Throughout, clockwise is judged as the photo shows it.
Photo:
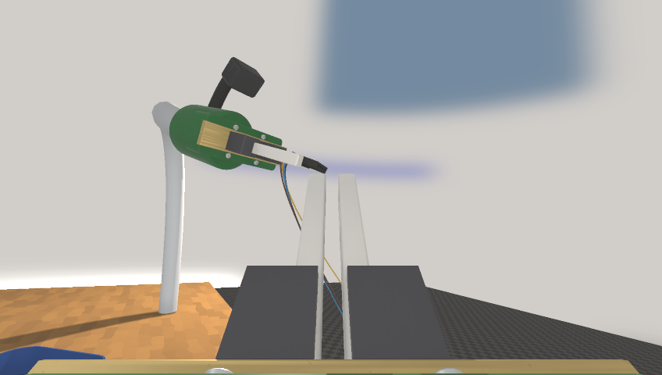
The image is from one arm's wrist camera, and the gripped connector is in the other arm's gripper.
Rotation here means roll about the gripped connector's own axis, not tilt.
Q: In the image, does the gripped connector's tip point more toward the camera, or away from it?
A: Toward
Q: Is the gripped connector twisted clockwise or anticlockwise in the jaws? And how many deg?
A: Clockwise, 10°
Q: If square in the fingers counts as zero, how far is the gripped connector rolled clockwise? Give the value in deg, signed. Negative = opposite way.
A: 10
